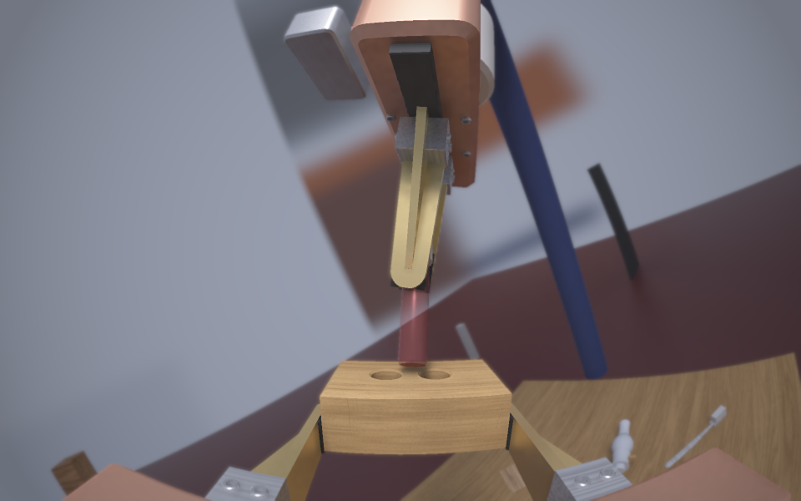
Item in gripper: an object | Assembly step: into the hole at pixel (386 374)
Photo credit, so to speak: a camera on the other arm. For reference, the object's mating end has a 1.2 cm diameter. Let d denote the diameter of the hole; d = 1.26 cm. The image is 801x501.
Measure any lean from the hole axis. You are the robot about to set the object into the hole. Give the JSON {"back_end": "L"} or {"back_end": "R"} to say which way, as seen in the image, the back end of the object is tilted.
{"back_end": "R"}
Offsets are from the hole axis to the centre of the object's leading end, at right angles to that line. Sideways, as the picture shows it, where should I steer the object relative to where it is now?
Further left
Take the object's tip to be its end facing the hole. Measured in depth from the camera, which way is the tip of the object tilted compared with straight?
Toward the camera
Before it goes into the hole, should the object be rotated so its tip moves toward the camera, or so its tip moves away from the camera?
It should be rotated so its tip moves away from the camera.
